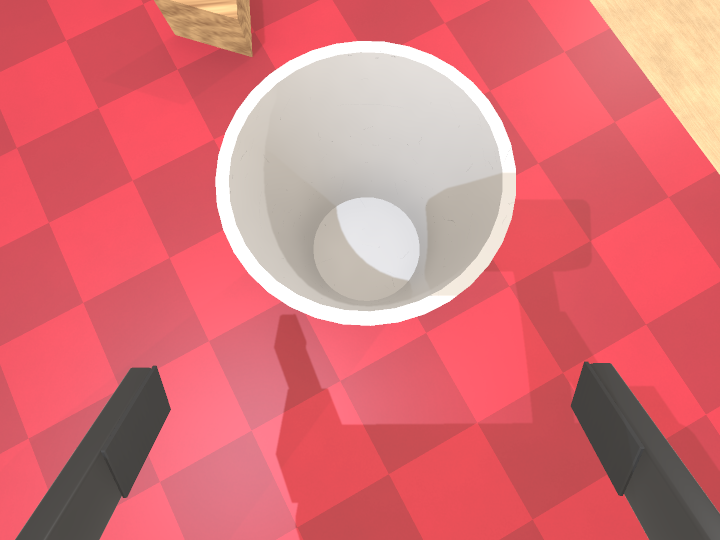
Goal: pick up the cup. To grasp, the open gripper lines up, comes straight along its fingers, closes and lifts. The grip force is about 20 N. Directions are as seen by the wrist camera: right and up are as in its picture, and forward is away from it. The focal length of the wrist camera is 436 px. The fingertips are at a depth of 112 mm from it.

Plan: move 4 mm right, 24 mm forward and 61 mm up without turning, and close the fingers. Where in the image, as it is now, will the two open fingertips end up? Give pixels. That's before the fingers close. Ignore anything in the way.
(209, 172) and (550, 166)

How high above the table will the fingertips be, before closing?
66 mm

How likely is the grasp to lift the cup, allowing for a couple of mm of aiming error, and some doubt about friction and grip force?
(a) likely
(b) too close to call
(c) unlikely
a

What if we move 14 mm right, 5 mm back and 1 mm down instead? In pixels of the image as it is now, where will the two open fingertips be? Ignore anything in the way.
(212, 394) and (643, 391)

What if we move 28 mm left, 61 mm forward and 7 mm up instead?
(162, 328) and (429, 325)

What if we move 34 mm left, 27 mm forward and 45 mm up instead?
(97, 224) and (428, 219)

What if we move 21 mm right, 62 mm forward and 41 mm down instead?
(287, 447) and (553, 445)
